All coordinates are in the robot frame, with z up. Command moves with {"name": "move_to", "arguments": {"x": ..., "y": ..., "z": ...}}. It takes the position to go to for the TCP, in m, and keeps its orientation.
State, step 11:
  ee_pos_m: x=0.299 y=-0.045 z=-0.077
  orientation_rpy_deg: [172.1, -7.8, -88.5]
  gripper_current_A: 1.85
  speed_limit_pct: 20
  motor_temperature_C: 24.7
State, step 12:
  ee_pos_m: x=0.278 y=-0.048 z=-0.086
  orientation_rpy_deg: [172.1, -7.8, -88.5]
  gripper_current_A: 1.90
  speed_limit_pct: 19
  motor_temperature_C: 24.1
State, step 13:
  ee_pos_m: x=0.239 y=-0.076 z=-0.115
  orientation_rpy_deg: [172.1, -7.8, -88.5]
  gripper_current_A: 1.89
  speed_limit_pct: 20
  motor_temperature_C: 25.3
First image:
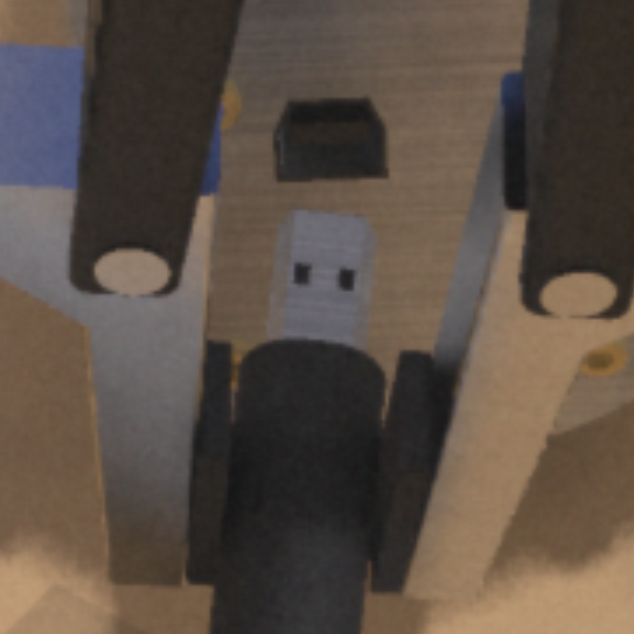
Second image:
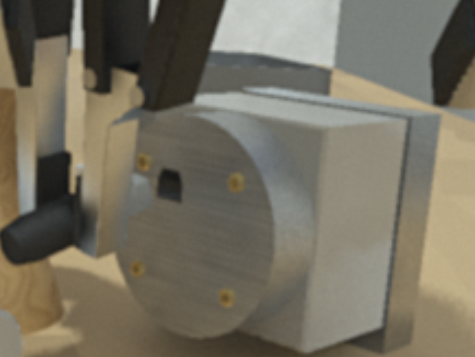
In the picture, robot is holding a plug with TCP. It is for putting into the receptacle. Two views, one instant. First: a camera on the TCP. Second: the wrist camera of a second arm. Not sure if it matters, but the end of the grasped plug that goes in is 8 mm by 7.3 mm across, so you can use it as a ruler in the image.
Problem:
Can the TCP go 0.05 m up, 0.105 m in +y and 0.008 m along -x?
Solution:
{"name": "move_to", "arguments": {"x": 0.231, "y": 0.029, "z": -0.065}}
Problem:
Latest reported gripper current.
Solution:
1.89 A
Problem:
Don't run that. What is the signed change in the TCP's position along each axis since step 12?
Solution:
x=-0.039 y=-0.028 z=-0.029
